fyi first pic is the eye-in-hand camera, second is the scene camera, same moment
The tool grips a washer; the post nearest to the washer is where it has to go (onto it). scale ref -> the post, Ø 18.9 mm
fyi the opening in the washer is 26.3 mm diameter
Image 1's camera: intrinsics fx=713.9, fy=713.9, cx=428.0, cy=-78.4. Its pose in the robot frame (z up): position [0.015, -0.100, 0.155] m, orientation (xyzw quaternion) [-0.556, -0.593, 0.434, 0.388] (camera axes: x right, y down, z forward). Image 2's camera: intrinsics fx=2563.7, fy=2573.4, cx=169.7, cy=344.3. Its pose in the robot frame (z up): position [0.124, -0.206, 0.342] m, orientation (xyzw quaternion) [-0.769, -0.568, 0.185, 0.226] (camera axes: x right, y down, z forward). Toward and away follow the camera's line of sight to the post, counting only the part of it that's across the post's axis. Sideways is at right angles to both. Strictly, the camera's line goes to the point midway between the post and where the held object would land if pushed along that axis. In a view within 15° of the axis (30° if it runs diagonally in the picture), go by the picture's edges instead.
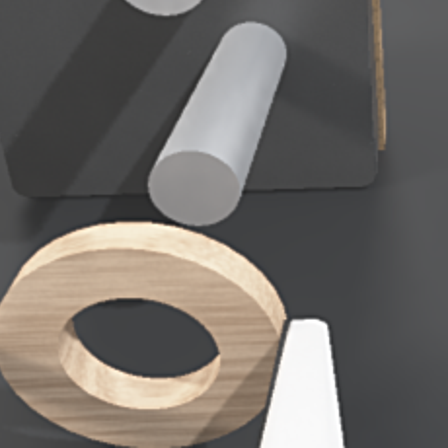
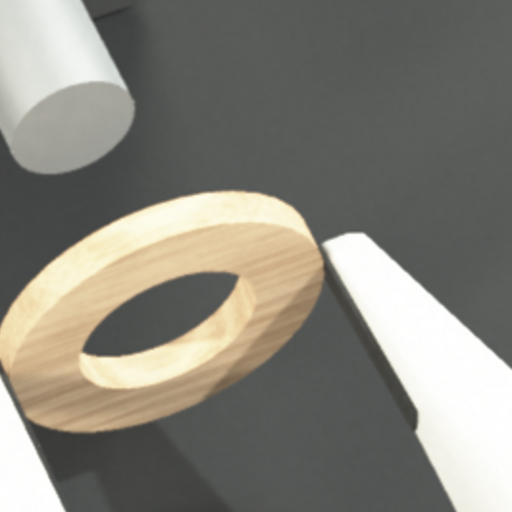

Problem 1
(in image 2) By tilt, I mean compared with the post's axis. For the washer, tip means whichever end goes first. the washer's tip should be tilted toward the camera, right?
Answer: no

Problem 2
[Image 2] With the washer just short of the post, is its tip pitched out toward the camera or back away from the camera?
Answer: Out toward the camera

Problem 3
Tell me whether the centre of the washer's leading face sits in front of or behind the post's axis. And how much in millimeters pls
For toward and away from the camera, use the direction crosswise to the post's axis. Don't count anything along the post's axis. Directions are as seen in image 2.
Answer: Behind, 4.7 mm

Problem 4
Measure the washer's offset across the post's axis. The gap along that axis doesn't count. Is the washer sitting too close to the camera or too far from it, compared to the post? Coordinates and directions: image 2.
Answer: Too far
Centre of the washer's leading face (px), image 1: (150, 326)
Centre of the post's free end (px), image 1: (194, 188)
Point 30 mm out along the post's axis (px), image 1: (142, 309)
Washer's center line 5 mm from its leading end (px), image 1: (140, 353)
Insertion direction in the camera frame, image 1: [-0.02, -0.32, 0.95]
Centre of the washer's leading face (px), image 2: (153, 300)
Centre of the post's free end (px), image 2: (73, 128)
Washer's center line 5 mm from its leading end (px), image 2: (167, 328)
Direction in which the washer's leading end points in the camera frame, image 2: [-0.38, -0.79, 0.48]
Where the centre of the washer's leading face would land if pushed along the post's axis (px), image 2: (77, 148)
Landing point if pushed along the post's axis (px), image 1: (199, 207)
